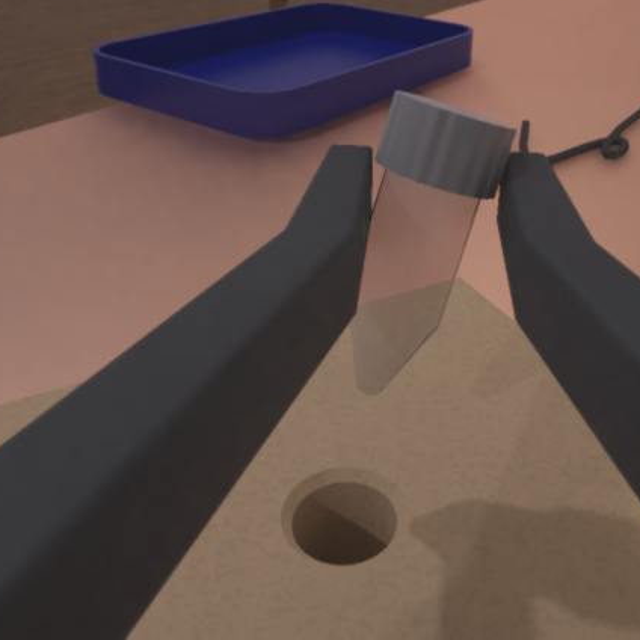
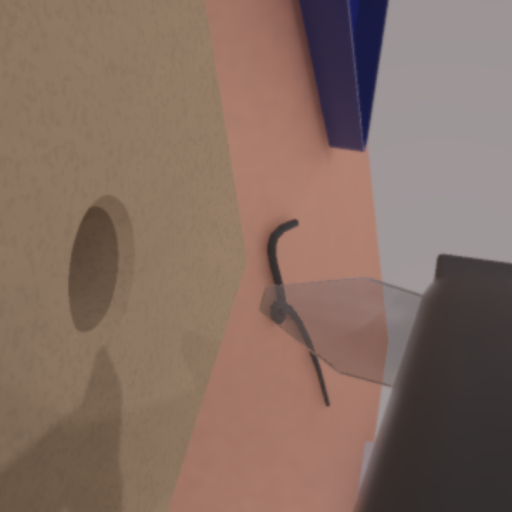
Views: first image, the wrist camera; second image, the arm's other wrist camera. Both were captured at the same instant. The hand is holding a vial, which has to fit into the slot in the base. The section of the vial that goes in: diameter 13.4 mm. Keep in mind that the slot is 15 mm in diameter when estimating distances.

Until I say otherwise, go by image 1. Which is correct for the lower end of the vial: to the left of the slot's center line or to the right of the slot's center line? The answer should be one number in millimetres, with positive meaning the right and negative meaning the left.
3
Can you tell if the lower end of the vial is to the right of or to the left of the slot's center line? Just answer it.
right
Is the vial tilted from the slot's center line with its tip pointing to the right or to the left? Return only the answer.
left
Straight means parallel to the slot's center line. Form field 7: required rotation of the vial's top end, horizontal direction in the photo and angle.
Left, 16°
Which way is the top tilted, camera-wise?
Away from the camera.
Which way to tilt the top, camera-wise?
Toward the camera.
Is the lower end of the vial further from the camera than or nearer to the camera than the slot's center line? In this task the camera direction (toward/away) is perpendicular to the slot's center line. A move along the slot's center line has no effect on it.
further
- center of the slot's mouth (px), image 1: [344, 513]
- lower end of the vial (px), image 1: [367, 389]
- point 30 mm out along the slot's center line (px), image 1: [345, 334]
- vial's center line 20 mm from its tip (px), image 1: [410, 255]
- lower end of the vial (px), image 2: [263, 298]
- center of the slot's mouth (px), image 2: [104, 271]
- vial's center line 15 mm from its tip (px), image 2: [372, 330]
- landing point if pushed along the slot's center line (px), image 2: [122, 279]
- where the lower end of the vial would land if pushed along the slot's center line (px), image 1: [366, 487]
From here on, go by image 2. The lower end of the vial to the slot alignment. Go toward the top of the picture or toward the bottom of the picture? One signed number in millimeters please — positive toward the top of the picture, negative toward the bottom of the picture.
1
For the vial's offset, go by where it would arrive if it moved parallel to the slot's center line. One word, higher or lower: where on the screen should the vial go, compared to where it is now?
higher
